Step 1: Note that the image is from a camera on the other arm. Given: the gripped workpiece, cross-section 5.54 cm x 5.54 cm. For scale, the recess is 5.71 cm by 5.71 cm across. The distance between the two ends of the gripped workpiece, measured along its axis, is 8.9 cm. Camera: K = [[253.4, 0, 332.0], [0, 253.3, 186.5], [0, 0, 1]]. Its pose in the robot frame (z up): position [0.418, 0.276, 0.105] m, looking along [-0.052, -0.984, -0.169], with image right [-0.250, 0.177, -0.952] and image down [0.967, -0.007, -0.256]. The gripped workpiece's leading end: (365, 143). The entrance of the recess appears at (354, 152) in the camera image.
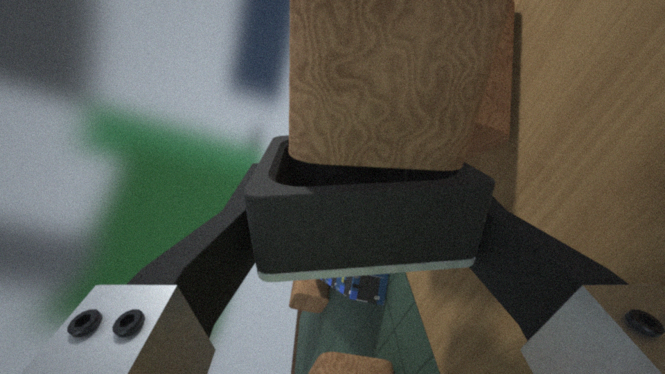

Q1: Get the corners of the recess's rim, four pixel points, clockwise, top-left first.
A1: (286, 138), (401, 134), (466, 175), (270, 185)
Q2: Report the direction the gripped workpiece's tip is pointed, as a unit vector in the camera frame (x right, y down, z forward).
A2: [-0.08, 0.91, 0.40]
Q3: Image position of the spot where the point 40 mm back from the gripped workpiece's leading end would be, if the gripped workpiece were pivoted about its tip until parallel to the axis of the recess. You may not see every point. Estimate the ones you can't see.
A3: (370, 21)
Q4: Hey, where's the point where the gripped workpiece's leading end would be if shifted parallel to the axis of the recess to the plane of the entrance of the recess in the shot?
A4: (365, 152)
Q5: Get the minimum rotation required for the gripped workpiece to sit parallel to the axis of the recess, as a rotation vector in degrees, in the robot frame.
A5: [2, 5, 0]
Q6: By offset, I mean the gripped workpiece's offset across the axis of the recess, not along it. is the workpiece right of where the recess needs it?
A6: yes
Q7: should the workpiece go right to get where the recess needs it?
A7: no
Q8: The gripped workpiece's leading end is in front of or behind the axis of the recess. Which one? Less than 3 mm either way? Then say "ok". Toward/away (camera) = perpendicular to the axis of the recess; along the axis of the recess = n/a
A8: ok
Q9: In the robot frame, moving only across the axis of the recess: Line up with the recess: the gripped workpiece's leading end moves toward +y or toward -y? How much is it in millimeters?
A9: -y, 0.7 mm
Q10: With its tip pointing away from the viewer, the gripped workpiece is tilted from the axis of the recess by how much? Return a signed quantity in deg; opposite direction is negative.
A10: -1
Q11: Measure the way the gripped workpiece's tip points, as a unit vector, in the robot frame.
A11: [0.88, -0.41, -0.23]
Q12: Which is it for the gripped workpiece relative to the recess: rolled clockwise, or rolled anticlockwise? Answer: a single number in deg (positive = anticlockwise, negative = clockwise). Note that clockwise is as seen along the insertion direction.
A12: -1
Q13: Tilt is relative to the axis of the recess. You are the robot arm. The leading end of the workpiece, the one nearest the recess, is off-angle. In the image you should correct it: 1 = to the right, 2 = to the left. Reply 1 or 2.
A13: 1
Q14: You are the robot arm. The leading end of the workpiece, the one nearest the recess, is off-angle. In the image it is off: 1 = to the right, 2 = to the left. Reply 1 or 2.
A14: 2
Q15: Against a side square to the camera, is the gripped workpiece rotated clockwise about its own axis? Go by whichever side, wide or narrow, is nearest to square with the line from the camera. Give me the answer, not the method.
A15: No
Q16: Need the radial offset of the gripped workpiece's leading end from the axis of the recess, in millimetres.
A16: 4.3 mm
